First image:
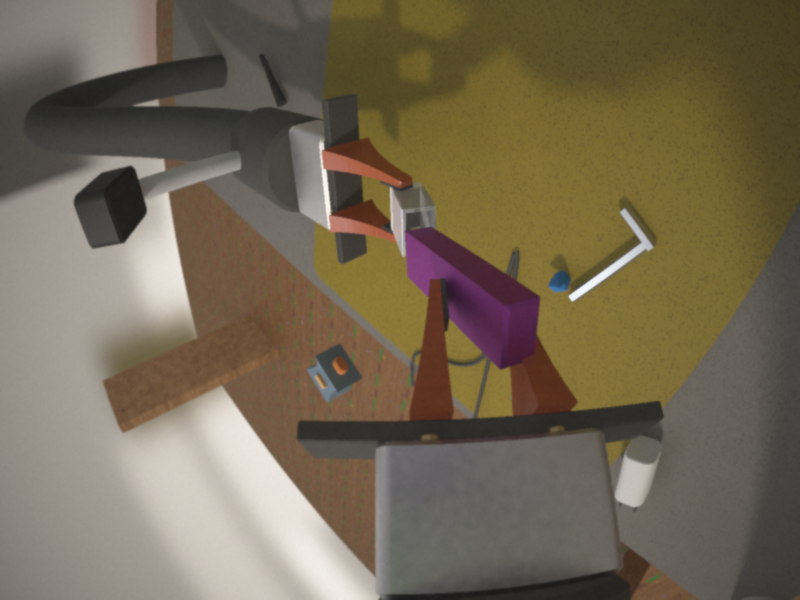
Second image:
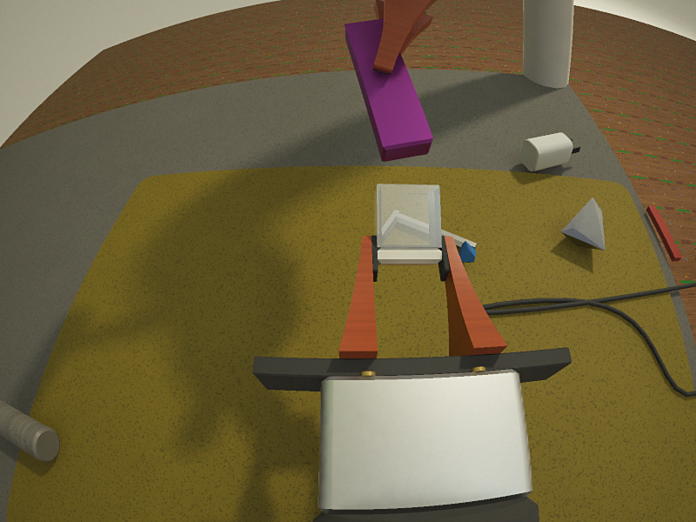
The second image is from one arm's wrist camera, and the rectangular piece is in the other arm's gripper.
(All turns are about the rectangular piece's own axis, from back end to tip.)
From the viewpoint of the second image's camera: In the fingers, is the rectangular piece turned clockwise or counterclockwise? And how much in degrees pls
clockwise, 2°
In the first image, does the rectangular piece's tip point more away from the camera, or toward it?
away
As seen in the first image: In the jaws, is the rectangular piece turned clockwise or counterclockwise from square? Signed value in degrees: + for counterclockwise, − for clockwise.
2
